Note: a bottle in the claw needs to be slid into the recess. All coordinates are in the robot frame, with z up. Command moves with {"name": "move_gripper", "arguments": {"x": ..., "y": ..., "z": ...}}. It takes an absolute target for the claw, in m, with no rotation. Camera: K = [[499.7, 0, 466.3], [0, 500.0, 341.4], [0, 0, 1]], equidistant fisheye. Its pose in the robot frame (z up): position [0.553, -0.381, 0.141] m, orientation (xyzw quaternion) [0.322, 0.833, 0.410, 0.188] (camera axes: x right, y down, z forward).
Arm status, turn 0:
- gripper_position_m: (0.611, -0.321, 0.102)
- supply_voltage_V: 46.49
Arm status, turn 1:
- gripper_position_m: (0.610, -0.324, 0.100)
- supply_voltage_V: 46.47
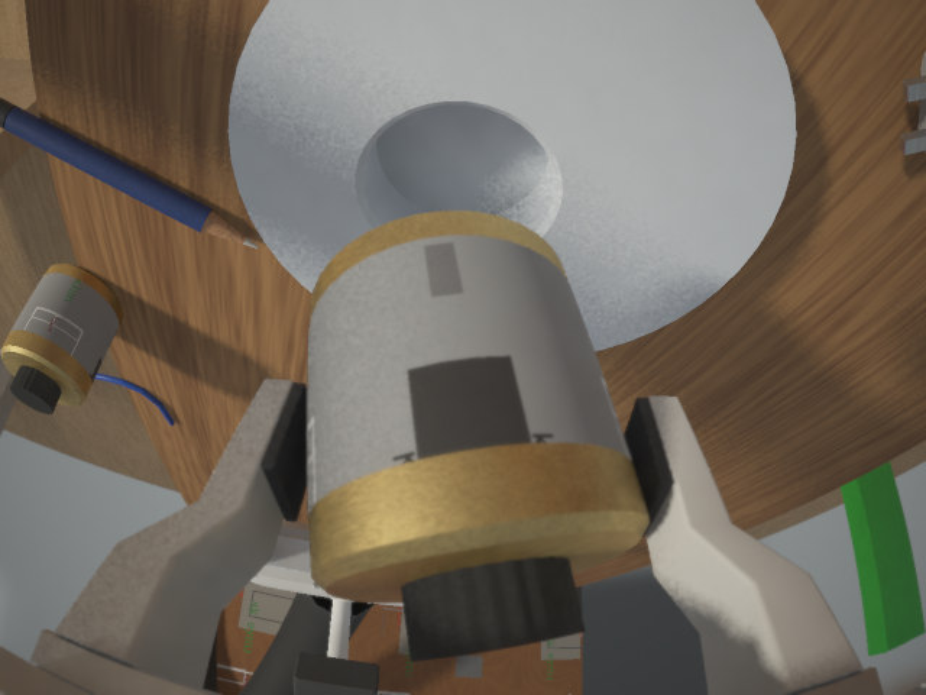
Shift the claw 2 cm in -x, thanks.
{"name": "move_gripper", "arguments": {"x": 0.590, "y": -0.324, "z": 0.100}}

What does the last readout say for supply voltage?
46.47 V

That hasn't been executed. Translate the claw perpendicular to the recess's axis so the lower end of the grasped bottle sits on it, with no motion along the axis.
{"name": "move_gripper", "arguments": {"x": 0.614, "y": -0.319, "z": 0.100}}
